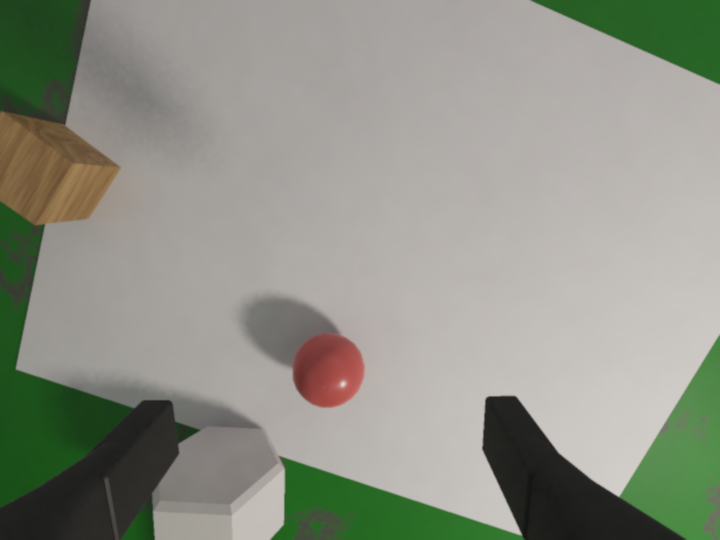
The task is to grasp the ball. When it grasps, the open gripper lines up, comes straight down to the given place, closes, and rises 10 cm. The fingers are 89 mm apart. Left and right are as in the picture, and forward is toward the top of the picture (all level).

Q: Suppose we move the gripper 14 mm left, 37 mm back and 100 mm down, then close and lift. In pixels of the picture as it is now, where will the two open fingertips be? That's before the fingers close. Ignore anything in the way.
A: [242, 376] and [399, 374]

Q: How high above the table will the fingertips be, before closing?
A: 11 mm

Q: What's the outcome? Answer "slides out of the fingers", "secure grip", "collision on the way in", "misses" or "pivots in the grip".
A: secure grip
